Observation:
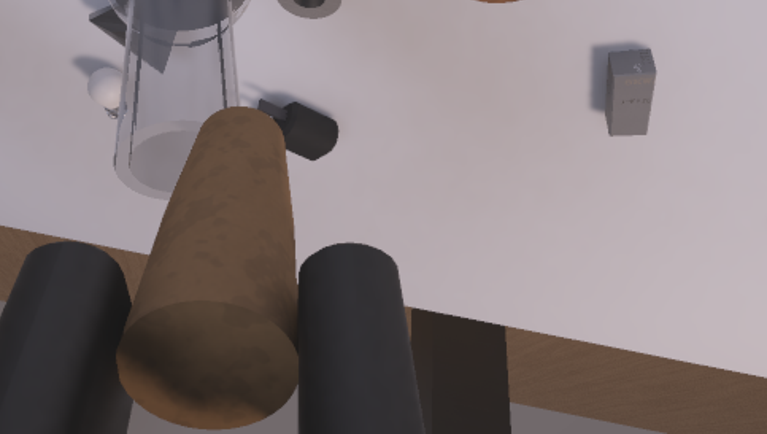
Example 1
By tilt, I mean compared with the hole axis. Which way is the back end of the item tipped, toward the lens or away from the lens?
Toward the lens
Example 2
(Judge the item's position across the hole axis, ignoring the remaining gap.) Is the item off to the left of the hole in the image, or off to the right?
It's off to the right.
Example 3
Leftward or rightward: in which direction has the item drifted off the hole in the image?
Rightward
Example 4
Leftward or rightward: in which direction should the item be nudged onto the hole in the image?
Leftward
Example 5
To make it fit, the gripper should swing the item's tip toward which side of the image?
Left
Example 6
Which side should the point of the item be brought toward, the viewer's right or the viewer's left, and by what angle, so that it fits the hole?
The viewer's left, 8.7°
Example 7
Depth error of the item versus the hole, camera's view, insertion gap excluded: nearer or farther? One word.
nearer
